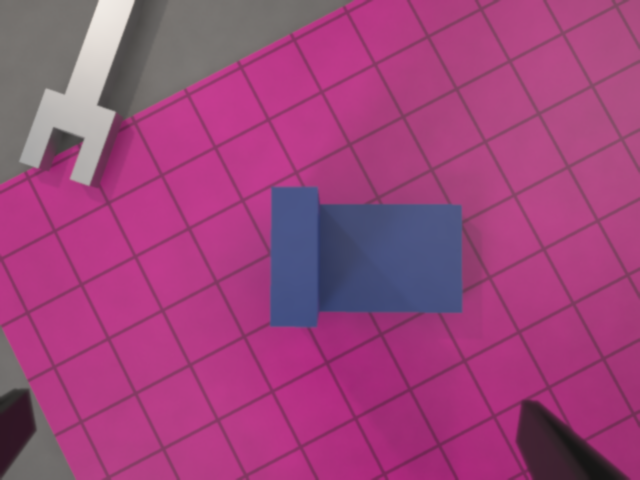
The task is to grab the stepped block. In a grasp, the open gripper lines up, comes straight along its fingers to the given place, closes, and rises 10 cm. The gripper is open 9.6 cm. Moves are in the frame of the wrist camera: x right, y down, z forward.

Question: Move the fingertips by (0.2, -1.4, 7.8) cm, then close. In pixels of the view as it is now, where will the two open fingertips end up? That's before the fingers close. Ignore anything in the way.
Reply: (162, 296) and (437, 301)

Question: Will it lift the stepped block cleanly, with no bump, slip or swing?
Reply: Yes.

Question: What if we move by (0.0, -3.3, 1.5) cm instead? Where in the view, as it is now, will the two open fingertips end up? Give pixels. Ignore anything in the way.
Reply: (70, 244) and (492, 251)

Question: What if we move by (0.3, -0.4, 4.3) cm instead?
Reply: (128, 344) and (468, 351)
